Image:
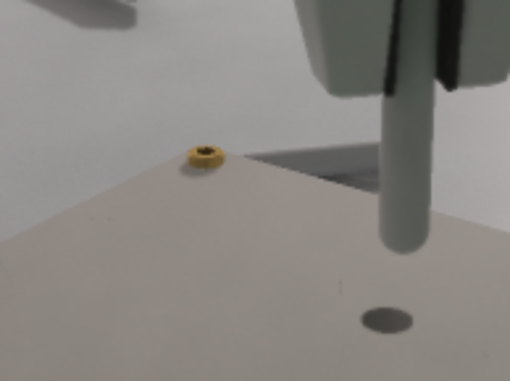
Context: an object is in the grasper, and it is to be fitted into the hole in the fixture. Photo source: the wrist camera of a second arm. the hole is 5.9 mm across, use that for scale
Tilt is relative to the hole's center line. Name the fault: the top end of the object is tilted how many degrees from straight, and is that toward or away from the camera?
3 degrees away from the camera
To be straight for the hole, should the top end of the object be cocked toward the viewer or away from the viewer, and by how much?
Toward the viewer, 3°
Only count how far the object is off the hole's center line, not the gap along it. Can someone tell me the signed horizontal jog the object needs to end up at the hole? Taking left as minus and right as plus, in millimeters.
-1.4 mm
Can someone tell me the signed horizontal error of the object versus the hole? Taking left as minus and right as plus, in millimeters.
+1.4 mm
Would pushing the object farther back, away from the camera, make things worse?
No
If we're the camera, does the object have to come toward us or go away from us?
away from us
